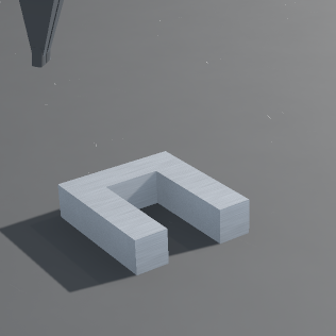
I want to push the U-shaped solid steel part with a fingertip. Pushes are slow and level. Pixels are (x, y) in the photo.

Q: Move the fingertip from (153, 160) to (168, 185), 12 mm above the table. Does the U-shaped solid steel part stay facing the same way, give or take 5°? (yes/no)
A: no
